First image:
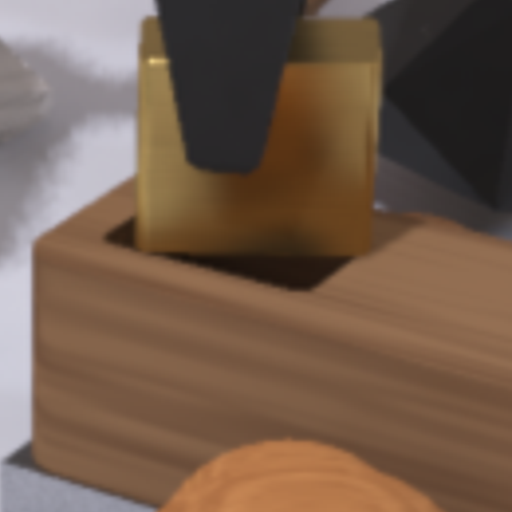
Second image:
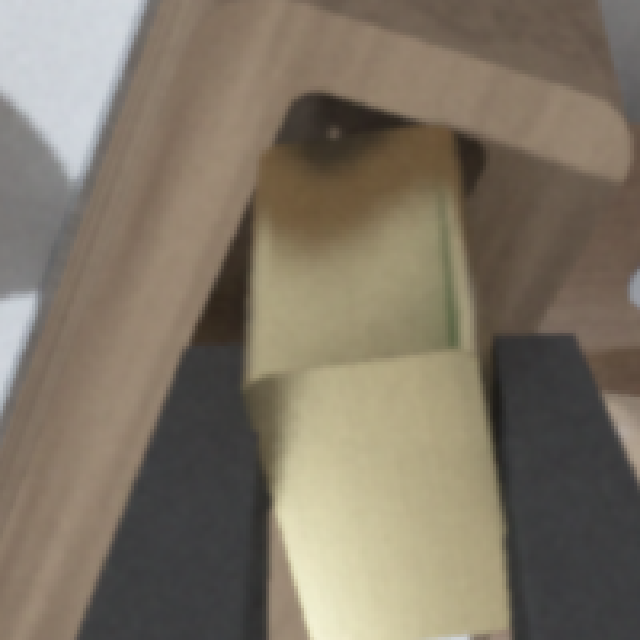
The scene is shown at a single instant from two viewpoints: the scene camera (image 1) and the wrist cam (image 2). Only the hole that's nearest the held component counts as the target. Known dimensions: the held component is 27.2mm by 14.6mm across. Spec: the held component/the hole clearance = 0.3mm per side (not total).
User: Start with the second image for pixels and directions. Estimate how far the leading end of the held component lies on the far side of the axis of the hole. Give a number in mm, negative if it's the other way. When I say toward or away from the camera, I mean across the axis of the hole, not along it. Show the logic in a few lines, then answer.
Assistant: The second image: leading end at (381, 276), hole at (332, 256)
The first image: leading end at (252, 228), hole at (232, 243)
Let g be the gap along the axis, d the offset away from the second image's camera, and s the offset to the right in the second image
s ≈ 3.7 mm
In the second image it looks 1.6 mm out along the axis: 0.64 g + 0.77 d - 0.02 s = 1.6
In the first image it looks 1.8 mm out along the axis: 0.91 g - 0.06 d + 0.41 s = 1.8
Solving: g = 0.4 mm, d = 1.8 mm
Final answer: 1.8
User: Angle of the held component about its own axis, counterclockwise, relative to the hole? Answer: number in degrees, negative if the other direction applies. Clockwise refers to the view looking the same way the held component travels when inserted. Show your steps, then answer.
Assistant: Across its leading end, its midline runs from (287, 289) to (476, 264)
Matched to the hole, that would run from (291, 251) to (469, 300)
So it's rolled about 30° counterclockwise
Final answer: 30
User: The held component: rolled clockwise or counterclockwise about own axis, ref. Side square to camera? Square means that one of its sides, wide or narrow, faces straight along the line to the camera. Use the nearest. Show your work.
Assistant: Across its leading end, its midline runs from (287, 289) to (476, 264)
Square to the camera, that would run from (285, 280) to (477, 273)
So it's rolled about 7° counterclockwise
Final answer: counterclockwise
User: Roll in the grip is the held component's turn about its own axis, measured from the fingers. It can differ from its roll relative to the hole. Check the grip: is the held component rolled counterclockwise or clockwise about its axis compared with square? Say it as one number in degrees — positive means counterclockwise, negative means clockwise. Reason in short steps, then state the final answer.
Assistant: Across its leading end, its midline runs from (287, 289) to (476, 264)
Square in the fingers, that would run from (285, 280) to (477, 273)
So it's rolled about 7° counterclockwise
Final answer: 7
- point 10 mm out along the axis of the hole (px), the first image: (234, 164)
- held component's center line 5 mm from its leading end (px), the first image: (253, 189)
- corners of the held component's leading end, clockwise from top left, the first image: (138, 201), (368, 205), (371, 257), (134, 252)
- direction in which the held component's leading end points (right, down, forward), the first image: [0.03, 0.87, 0.49]
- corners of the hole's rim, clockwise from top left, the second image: (298, 83), (497, 144), (362, 405), (180, 359)
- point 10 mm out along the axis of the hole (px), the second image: (332, 346)
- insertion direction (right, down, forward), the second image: [-0.07, -0.59, 0.80]
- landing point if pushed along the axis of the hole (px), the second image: (381, 273)
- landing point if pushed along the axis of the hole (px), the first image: (252, 231)
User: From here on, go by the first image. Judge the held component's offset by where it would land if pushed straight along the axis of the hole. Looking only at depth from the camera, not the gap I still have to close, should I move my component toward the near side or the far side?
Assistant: Toward the near side.
